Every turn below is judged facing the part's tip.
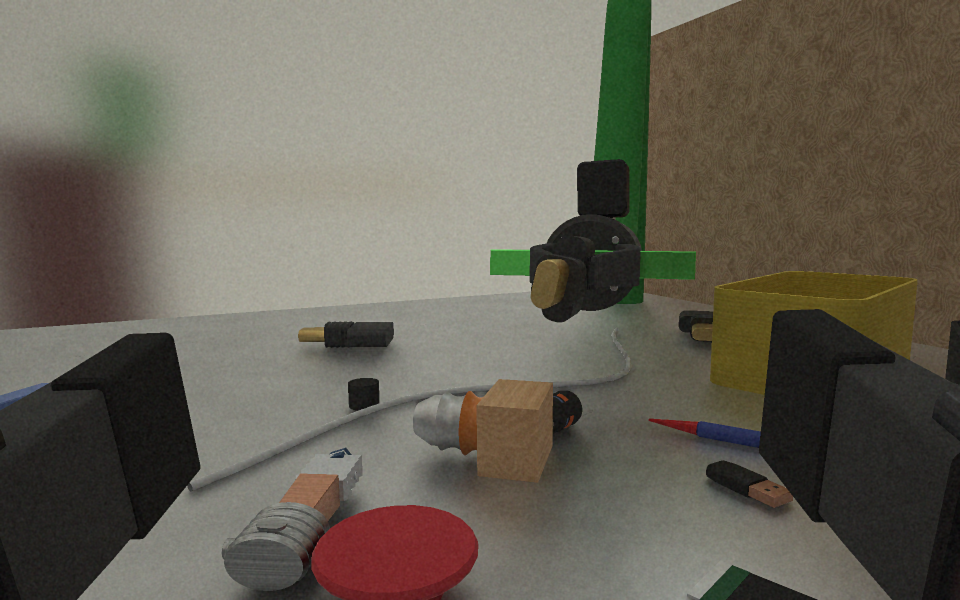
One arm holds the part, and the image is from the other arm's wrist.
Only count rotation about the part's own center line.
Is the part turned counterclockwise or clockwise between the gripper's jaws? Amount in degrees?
clockwise, 12.3 degrees
